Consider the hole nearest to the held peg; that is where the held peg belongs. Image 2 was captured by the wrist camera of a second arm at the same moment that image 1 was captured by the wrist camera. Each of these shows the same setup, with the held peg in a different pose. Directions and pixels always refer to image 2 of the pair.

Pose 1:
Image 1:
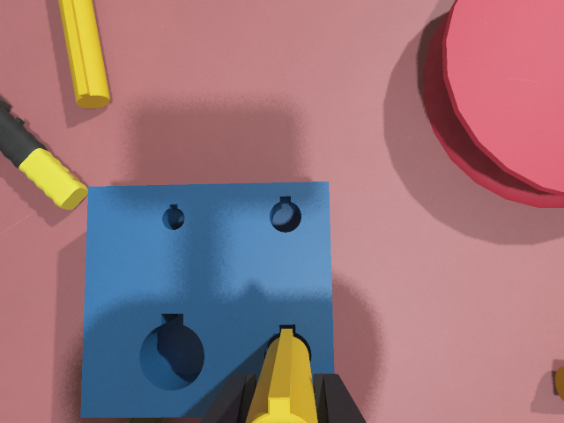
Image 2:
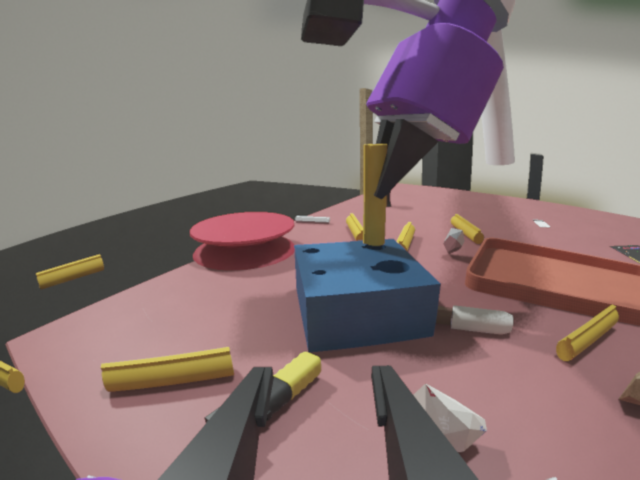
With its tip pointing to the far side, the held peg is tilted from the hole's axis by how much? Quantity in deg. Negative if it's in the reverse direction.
0
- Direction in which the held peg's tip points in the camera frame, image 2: [0.02, 0.95, 0.32]

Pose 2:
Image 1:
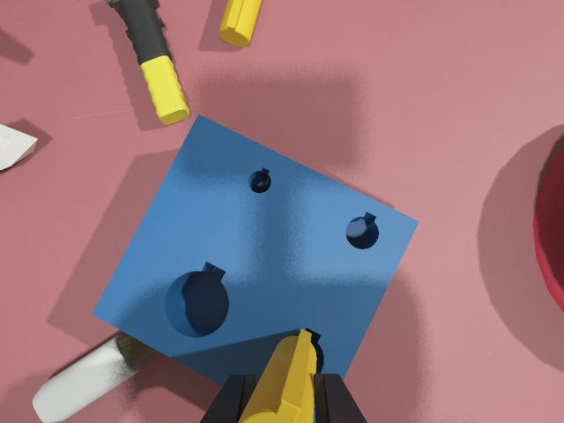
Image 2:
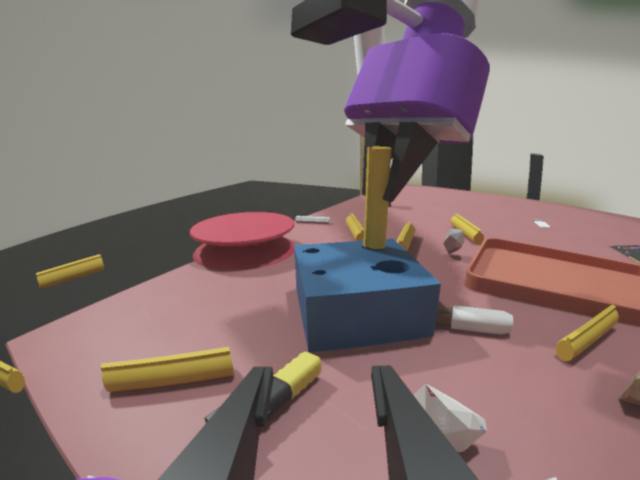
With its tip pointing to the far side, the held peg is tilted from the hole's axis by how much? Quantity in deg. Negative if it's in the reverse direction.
2
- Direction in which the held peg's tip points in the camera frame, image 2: [-0.01, 0.94, 0.35]

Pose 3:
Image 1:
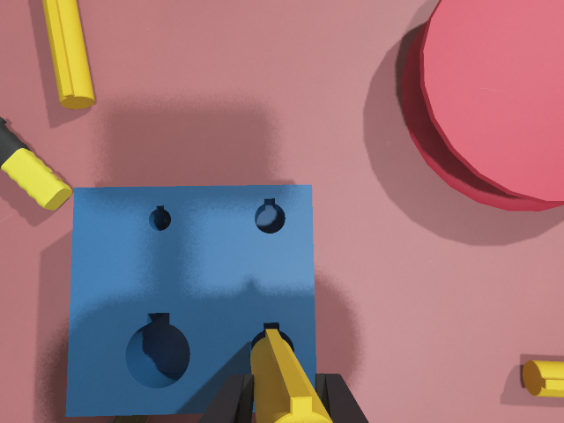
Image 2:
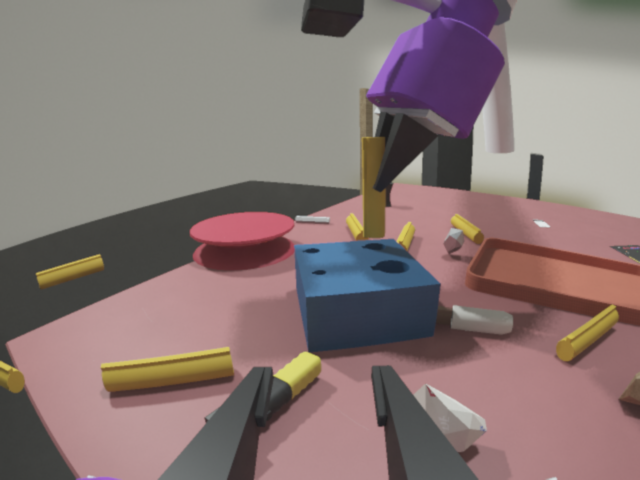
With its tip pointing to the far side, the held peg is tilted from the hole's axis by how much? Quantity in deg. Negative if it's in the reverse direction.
-4
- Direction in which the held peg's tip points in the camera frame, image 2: [0.03, 0.97, 0.25]

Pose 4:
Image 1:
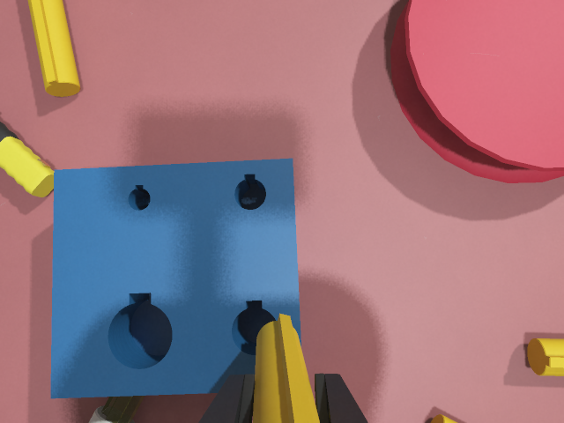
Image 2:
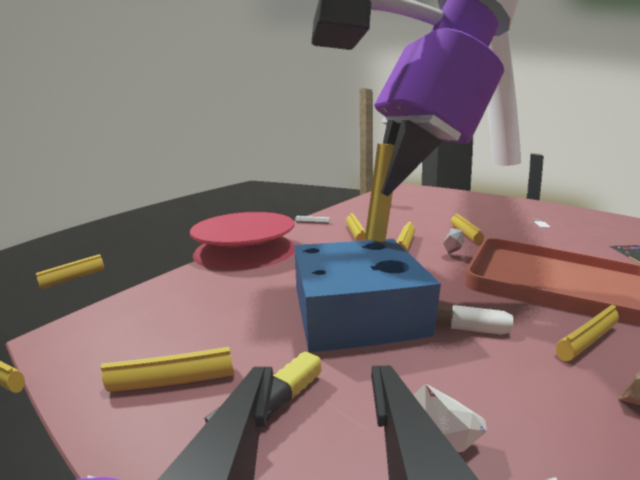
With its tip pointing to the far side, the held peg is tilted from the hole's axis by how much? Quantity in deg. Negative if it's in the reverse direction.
-6
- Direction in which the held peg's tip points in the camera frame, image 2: [-0.11, 0.97, 0.23]
